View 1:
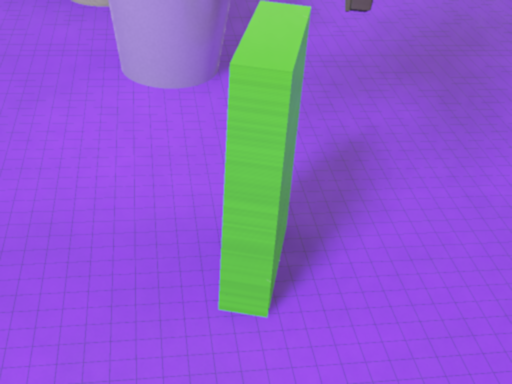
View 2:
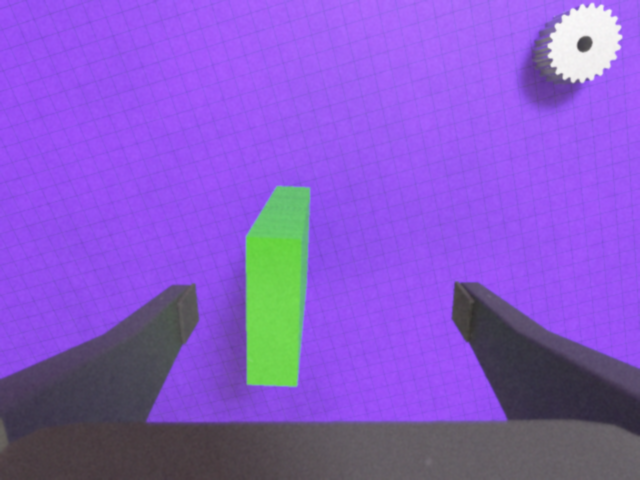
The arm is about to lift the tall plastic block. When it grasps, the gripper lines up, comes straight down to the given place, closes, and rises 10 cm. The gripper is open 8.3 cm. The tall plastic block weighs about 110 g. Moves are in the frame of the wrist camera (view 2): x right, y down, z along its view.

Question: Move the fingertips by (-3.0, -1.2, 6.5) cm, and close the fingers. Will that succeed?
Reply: Yes
